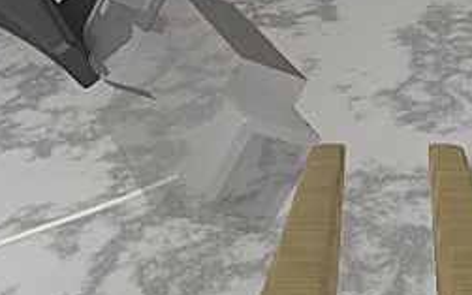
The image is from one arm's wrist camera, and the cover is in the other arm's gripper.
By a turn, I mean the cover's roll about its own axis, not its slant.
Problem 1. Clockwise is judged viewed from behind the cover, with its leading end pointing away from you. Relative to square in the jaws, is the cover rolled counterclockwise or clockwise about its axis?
Clockwise
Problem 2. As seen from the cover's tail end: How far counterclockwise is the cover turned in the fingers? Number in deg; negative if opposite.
-27.3
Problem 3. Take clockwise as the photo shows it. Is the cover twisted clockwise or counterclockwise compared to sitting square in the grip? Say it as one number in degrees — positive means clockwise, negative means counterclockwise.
-27.3
